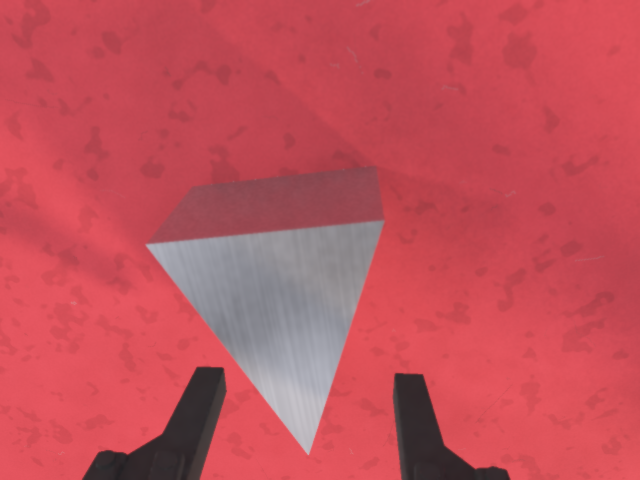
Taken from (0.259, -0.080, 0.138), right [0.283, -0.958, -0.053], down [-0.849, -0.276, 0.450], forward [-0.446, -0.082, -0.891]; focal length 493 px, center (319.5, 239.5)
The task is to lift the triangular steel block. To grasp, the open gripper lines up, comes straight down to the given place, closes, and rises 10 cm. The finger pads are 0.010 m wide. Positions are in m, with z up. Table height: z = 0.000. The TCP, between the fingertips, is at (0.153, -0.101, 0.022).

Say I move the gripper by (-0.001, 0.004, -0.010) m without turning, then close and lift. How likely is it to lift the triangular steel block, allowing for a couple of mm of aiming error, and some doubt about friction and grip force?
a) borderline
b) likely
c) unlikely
a

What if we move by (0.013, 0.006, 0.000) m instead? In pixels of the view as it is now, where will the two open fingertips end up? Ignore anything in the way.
(213, 344) and (388, 350)
